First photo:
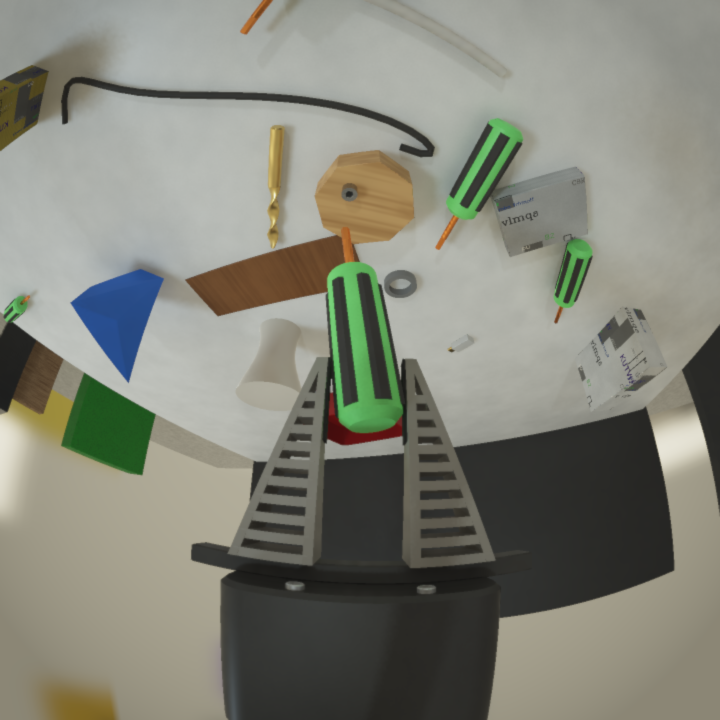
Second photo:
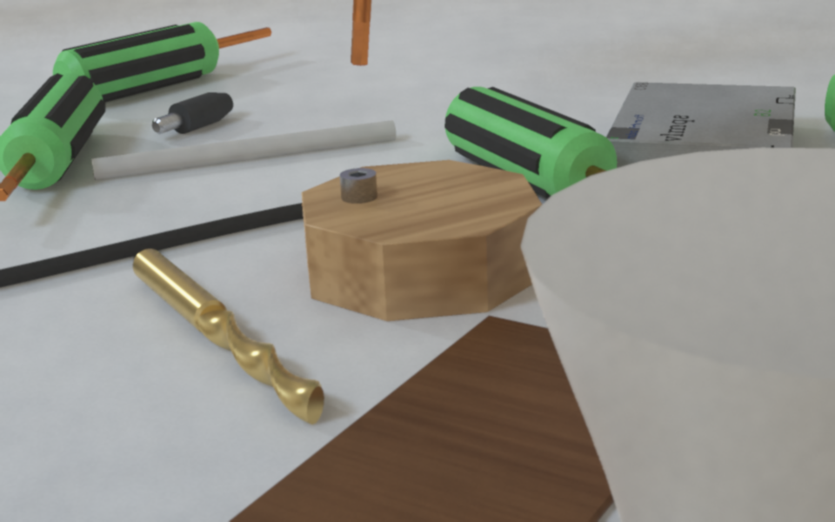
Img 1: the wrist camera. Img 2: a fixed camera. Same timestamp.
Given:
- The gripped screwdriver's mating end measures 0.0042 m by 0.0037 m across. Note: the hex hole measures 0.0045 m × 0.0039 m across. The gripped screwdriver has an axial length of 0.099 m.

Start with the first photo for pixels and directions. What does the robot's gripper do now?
Tilt the gripped screwdriver's rear end 7° left, pivoting on its leading end. Turn it 14° clockwise, as seen from its rear end. Move the gripped screwdriver 0.9 mm right and 4.6 mm to the near side. Then push it straight in.
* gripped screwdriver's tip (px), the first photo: (345, 229)
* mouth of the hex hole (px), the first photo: (349, 194)
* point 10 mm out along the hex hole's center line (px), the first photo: (348, 203)
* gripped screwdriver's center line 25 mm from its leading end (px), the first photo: (349, 263)
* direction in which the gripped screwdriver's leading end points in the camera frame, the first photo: [-0.11, -0.87, 0.48]
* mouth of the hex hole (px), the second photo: (357, 173)
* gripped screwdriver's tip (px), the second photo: (358, 64)
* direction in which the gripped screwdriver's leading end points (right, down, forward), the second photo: [-0.07, 0.94, 0.33]
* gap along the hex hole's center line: 27.9 mm
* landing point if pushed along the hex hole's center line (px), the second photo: (365, 178)
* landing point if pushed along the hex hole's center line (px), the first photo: (347, 201)
